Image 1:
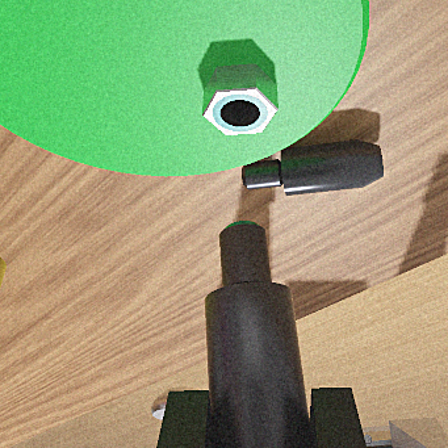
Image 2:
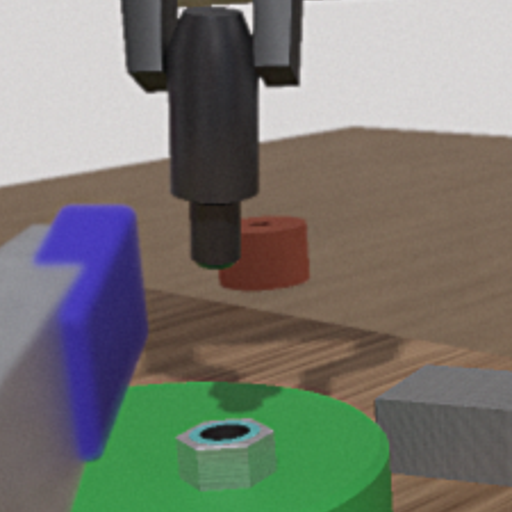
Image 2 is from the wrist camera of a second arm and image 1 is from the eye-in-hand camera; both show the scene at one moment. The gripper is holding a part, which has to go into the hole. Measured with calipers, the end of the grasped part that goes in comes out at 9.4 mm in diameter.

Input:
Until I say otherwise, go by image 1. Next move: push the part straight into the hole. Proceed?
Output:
No. Swing the part's rear end 5.0° left and 5.8° towards the camera, pivoting on its tip. Shift the part 1 mm left and 1 mm away from the camera. Then slide it straight in.
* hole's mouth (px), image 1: (240, 113)
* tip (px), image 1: (241, 227)
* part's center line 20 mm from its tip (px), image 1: (251, 330)
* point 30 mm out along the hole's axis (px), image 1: (239, 221)
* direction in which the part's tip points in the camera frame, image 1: [-0.10, -0.82, 0.56]
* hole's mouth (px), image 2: (224, 432)
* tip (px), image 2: (215, 264)
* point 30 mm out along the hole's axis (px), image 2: (212, 277)
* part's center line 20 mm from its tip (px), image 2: (214, 159)
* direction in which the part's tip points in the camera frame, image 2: [-0.04, 0.95, 0.31]
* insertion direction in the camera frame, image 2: [0.04, 0.98, 0.21]
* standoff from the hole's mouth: 32 mm
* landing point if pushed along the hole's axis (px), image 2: (229, 429)
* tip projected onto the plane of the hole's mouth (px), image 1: (242, 109)
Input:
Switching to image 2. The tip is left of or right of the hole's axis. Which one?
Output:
right
